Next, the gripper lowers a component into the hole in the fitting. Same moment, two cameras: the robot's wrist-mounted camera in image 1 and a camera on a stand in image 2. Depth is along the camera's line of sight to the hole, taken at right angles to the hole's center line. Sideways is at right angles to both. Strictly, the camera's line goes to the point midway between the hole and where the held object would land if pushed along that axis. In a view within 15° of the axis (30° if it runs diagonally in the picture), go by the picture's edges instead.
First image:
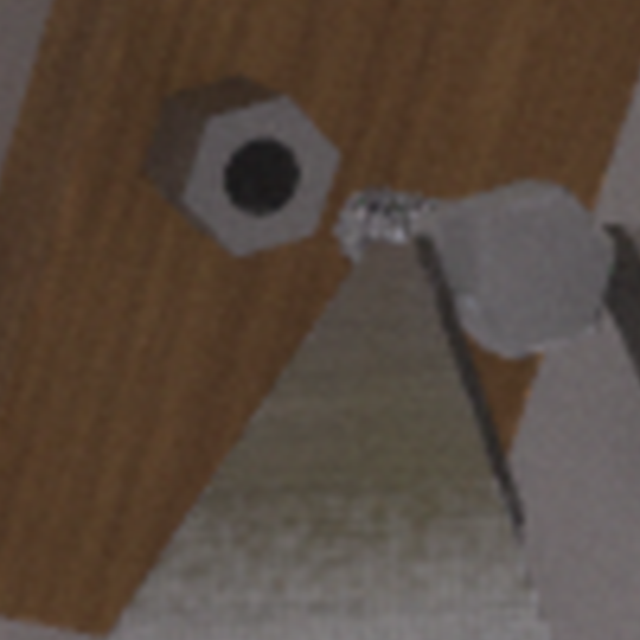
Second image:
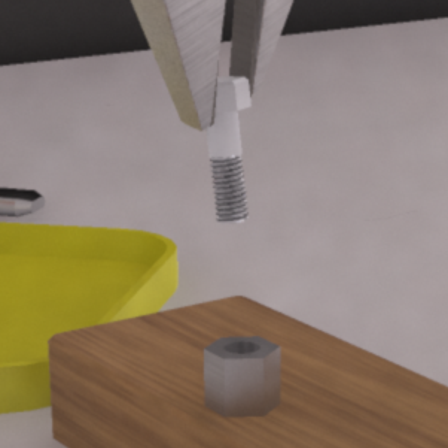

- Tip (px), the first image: [373, 228]
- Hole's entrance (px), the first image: [262, 177]
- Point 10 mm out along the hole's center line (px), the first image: [307, 203]
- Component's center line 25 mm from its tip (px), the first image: [545, 274]
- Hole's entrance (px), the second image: [242, 347]
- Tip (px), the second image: [232, 220]
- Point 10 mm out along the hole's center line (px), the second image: [241, 295]
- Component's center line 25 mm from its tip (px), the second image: [217, 80]
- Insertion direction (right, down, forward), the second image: [0.00, 0.95, 0.32]
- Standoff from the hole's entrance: 23.8 mm
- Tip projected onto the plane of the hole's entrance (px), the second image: [234, 346]
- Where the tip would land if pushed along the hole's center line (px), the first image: [256, 161]

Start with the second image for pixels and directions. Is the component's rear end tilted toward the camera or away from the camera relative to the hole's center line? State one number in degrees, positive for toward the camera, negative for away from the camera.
-5

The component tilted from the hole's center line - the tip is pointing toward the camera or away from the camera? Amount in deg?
Toward, 5°

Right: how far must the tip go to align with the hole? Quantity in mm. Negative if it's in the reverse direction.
1.4

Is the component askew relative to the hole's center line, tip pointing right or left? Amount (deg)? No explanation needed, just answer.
Right, 5°

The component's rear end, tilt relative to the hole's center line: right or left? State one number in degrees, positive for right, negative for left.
-5
